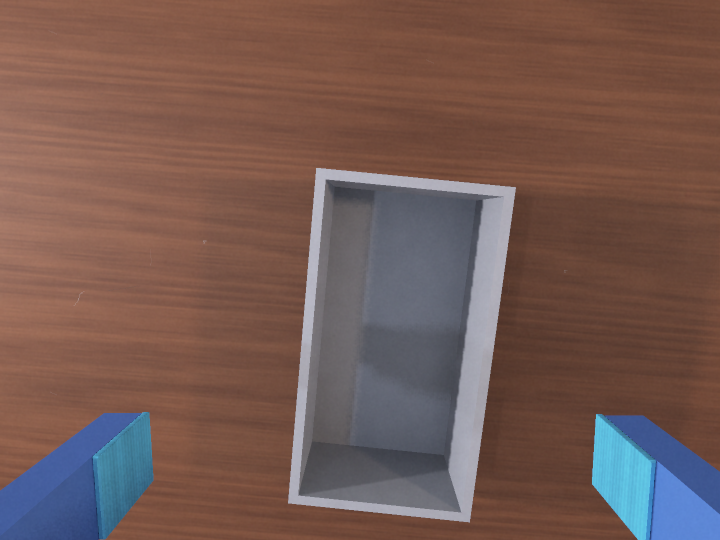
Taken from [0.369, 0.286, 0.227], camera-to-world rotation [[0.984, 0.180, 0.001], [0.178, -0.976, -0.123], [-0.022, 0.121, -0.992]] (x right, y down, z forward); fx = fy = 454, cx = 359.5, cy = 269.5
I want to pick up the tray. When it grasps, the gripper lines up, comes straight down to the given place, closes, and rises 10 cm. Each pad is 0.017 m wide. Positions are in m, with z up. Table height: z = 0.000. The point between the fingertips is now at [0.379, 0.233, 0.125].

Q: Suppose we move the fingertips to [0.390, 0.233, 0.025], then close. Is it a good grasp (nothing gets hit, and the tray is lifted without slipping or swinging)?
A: Yes
